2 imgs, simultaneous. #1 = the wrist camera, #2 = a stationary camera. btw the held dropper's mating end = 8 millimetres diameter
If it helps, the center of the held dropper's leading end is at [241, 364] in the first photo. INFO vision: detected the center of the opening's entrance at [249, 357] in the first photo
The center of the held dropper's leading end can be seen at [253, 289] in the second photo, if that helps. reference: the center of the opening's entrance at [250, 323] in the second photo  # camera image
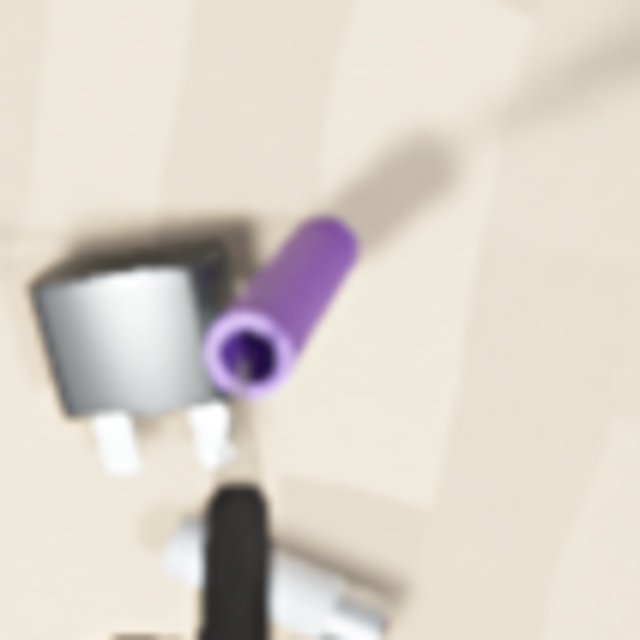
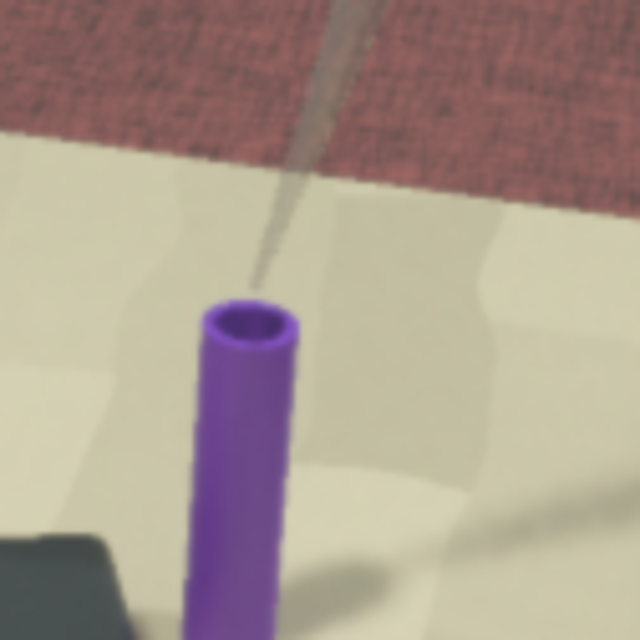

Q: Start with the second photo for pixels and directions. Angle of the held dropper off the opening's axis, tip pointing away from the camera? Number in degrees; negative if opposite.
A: -3
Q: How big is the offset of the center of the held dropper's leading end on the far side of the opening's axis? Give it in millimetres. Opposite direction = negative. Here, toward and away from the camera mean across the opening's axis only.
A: 0.9
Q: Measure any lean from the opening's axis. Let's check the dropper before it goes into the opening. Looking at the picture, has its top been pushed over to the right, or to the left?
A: Right
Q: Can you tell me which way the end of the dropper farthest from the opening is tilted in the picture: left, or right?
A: Right
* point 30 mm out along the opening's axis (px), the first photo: [197, 432]
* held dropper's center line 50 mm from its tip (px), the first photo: [238, 493]
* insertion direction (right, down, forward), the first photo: [0.27, -0.50, 0.82]
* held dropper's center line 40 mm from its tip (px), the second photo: [340, 55]
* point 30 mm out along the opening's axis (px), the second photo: [263, 145]
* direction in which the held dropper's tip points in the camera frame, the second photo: [-0.34, 0.81, 0.47]
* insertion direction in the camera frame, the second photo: [-0.09, 0.83, 0.55]
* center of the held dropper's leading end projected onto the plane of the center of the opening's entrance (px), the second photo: [251, 321]
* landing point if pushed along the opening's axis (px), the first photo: [249, 352]
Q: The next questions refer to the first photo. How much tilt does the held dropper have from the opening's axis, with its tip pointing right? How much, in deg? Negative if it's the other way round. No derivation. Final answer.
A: -15
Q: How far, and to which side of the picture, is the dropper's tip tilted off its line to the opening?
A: 15° to the left
